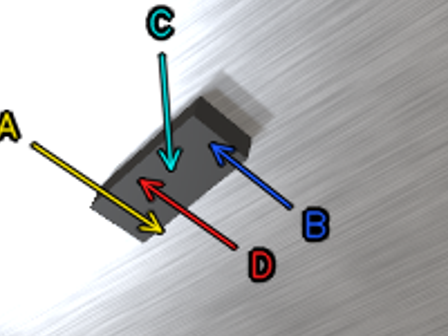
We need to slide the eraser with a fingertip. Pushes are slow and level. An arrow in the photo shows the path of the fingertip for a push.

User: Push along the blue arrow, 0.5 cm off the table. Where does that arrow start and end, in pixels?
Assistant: From (289, 206) to (212, 145)

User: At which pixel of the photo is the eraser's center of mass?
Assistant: (170, 173)

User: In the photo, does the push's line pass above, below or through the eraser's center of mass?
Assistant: Above it

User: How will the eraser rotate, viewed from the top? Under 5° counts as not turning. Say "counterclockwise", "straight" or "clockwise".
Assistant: counterclockwise
